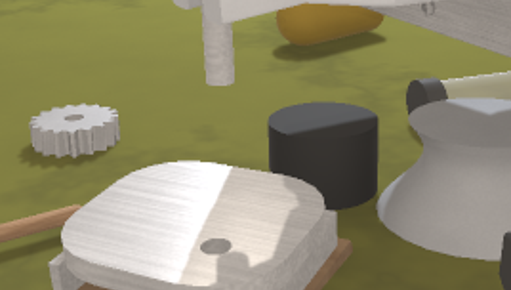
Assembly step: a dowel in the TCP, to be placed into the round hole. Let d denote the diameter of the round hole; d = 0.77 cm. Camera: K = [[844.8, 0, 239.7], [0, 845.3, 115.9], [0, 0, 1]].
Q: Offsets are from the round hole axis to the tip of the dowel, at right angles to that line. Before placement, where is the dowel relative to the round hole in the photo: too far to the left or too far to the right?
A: It's too far to the right.
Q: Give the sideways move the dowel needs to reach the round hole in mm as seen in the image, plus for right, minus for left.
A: -5 mm
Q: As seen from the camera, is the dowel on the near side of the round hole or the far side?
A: far
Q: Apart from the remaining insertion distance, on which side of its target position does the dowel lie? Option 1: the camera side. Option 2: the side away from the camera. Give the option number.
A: 2
